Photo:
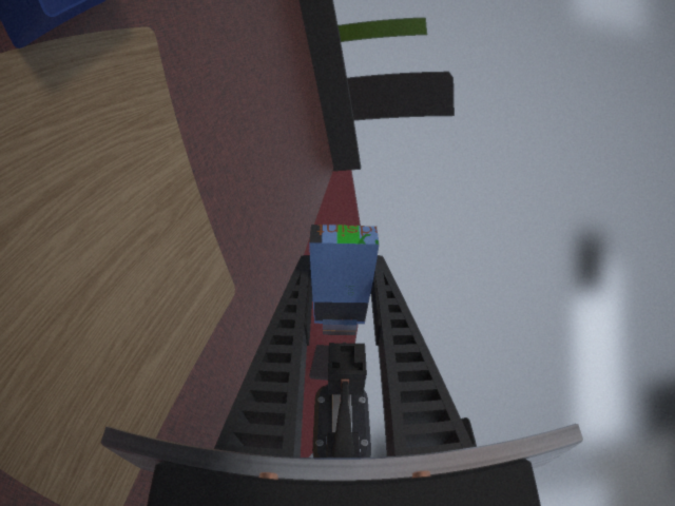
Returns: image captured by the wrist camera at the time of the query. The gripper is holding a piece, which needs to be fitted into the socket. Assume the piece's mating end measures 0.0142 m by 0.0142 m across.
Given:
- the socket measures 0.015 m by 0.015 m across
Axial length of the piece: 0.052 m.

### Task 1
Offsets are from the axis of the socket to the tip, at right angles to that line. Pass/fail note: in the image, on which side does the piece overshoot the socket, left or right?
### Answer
Left

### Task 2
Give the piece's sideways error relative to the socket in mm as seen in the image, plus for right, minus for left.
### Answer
-5 mm

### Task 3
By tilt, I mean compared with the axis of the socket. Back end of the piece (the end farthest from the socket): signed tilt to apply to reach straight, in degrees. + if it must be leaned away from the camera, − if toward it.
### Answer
3.5°

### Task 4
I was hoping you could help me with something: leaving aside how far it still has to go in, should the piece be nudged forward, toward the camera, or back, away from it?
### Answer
forward

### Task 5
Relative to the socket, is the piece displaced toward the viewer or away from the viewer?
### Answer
Away from the viewer
